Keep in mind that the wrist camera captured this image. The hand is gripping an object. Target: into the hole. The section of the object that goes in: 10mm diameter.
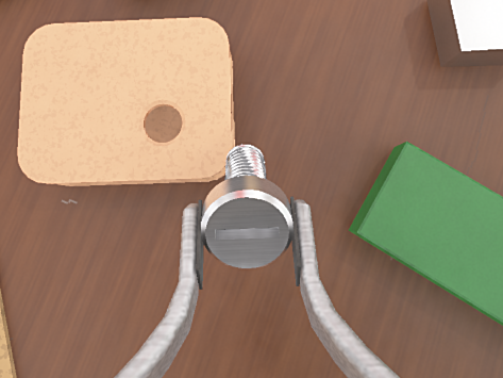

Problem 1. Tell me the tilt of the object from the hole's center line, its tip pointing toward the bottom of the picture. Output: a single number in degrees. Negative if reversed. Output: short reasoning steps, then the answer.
Tip at (245, 160)
30 mm back along its center line: (247, 231)
If it were straight, that would be at (241, 149)
The difference has a component of 81.6 px toward the bottom of the picture
At about 5.03 px/mm, that's 81.6 / 5.03 = 16.2 mm
Its back end leans asin(16.2 / 30) = 33° that way, so its tip points toward the top of the picture
=> -33
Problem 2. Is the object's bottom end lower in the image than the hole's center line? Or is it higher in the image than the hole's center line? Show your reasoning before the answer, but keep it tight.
Tip at (245, 160), hole at (162, 122)
Gap along the axis ≈ 12.8 mm
Pushed straight in, it lands at (246, 164)
Its miss has a component of 42.2 px toward the bottom of the picture
Scale that way ≈ 3.6 px/mm
Offset = 42.2 / 3.6 = 11.7 mm
=> lower
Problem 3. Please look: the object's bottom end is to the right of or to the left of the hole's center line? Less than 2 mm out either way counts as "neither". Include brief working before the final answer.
Tip at (245, 160), hole at (162, 122)
Gap along the axis ≈ 12.8 mm
Pushed straight in, it lands at (246, 164)
Its miss has a component of 84.7 px to the right
Scale that way ≈ 3.58 px/mm
Offset = 84.7 / 3.58 = 23.7 mm
=> right
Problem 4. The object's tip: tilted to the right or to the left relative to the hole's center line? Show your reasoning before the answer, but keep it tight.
Tip at (245, 160)
30 mm back along its center line: (247, 231)
If it were straight, that would be at (241, 149)
The difference has a component of 5.0 px to the right
At about 4.92 px/mm, that's 5.0 / 4.92 = 1.0 mm
Its back end leans asin(1.0 / 30) = 2° that way, so its tip points to the left
=> left
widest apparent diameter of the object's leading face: 38 px
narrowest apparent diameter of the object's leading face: 33 px
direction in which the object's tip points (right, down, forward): [0.00, -0.33, 0.94]
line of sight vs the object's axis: 28°
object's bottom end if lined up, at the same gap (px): (153, 115)
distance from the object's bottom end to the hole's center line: 26.4 mm
